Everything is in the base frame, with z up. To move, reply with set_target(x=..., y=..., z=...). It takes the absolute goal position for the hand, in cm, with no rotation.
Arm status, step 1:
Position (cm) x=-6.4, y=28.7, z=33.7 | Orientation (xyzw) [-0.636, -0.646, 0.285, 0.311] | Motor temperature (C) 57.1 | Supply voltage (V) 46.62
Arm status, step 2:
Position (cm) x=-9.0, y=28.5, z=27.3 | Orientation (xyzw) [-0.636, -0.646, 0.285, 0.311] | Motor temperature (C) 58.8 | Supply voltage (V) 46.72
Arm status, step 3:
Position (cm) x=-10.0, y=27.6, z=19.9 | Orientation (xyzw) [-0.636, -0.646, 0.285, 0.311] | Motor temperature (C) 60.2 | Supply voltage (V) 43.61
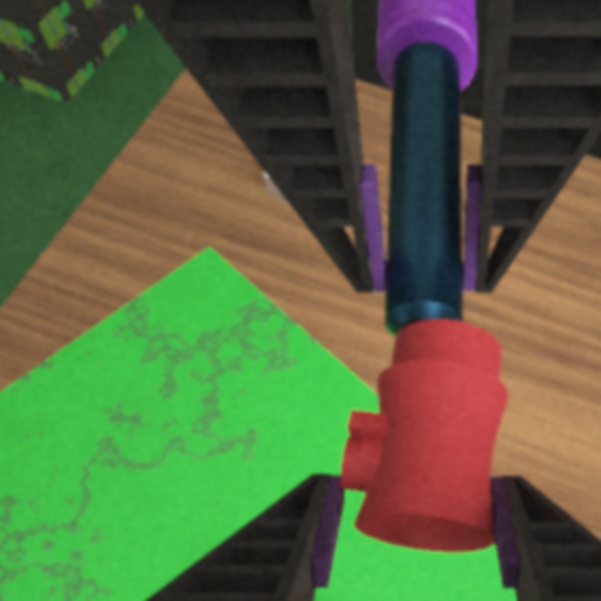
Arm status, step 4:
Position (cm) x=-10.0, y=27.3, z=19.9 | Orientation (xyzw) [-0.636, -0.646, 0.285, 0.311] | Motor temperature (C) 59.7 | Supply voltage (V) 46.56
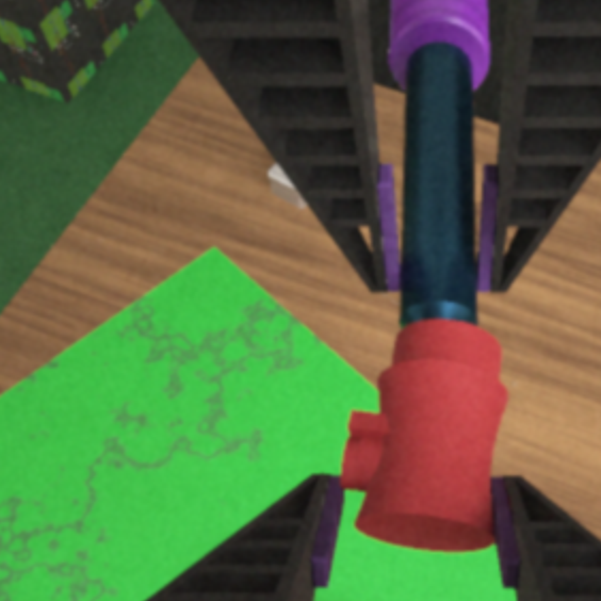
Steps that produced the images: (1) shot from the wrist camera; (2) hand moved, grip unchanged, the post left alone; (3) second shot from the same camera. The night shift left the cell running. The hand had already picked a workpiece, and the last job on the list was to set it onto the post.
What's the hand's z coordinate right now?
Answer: 19.9
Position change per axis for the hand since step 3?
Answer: x=0.0, y=-0.3, z=0.0
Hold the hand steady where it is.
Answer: set_target(x=-10.0, y=27.3, z=19.9)
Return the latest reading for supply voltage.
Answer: 46.56 V
